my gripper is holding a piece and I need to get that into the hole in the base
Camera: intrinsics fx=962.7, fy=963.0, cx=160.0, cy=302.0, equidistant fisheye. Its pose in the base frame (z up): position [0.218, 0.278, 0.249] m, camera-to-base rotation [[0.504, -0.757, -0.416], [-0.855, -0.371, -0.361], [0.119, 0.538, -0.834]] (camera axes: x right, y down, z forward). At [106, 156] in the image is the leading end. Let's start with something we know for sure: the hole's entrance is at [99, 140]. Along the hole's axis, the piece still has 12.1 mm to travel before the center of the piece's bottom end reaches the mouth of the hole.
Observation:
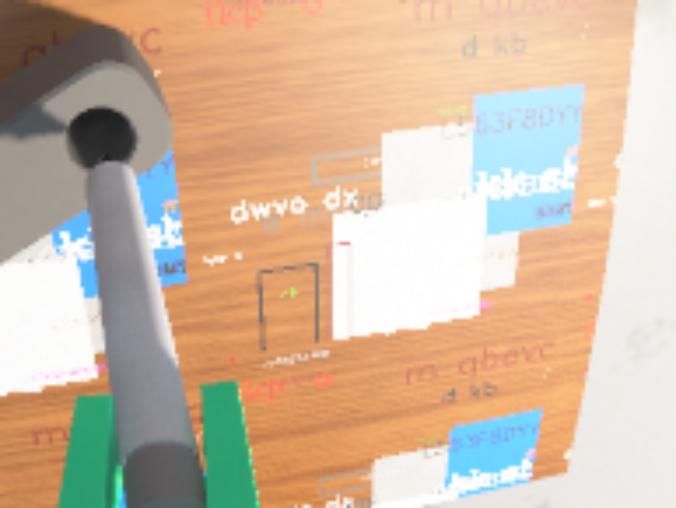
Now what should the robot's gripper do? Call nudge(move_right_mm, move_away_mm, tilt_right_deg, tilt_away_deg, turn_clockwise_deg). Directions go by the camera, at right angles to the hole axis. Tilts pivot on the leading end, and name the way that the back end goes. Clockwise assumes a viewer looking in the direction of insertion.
nudge(-1.1, 0.2, 0, 0, 0)
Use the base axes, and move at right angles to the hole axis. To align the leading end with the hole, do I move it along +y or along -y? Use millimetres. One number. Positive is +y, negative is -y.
0.7
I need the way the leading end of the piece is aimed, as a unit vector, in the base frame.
[0.00, 0.00, -1.00]
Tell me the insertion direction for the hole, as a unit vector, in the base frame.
[0.00, 0.00, -1.00]
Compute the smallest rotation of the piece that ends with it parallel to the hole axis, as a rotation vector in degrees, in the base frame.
[0, 0, 0]
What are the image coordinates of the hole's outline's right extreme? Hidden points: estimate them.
[134, 135]
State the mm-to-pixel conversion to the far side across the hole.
3.1
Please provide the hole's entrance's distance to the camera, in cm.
28.1 cm
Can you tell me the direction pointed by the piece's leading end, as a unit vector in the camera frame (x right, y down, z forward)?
[-0.12, -0.54, 0.83]
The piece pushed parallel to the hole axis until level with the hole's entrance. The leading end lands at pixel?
[103, 139]
